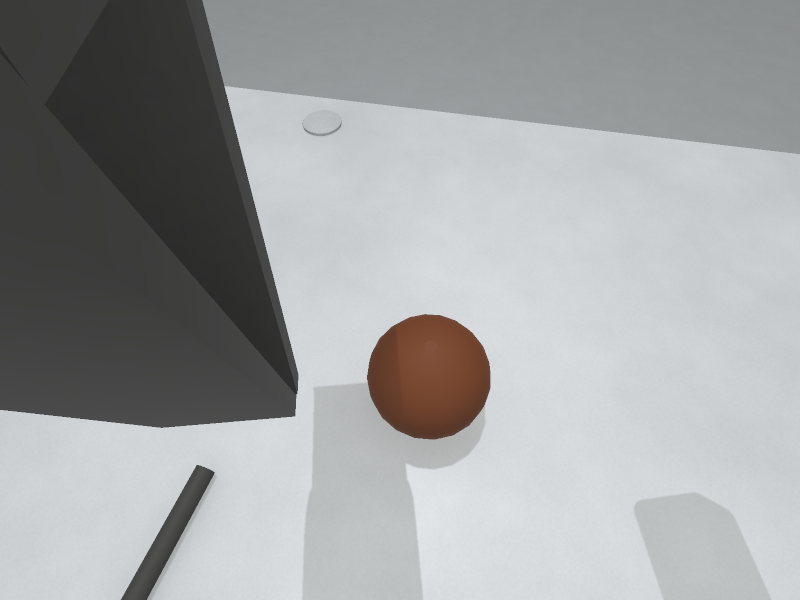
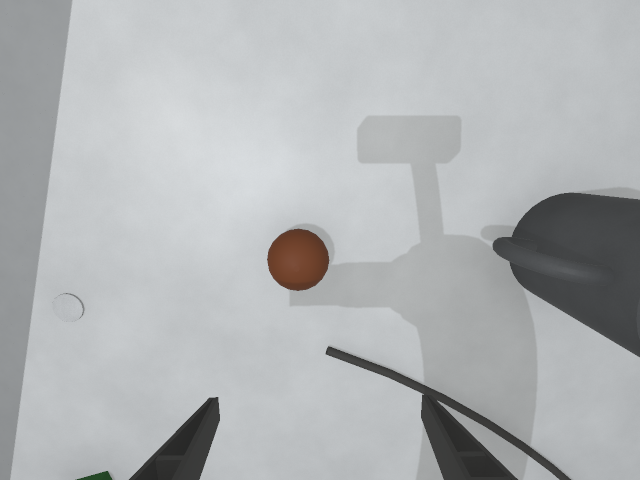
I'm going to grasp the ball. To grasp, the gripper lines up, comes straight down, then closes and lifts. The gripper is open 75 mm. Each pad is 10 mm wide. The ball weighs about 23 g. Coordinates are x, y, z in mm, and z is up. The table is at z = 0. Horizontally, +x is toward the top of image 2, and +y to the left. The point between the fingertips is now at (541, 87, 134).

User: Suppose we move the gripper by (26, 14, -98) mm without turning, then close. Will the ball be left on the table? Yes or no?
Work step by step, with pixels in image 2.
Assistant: Open fingertips: (239, 265) and (356, 264)
Their height above the table: 36 mm
Way in: clear.
The fingers overlap it by 6 mm from their tips.
They meet a corner or a slope.
That's too steep for friction to hold.
Answer: Yes

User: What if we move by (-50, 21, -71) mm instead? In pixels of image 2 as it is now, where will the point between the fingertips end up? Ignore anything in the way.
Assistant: (285, 397)

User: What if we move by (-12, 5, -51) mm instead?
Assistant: (309, 359)

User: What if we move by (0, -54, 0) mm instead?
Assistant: (466, 406)

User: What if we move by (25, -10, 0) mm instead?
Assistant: (348, 344)

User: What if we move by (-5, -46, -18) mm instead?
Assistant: (428, 386)

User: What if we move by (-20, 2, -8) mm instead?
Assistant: (316, 436)
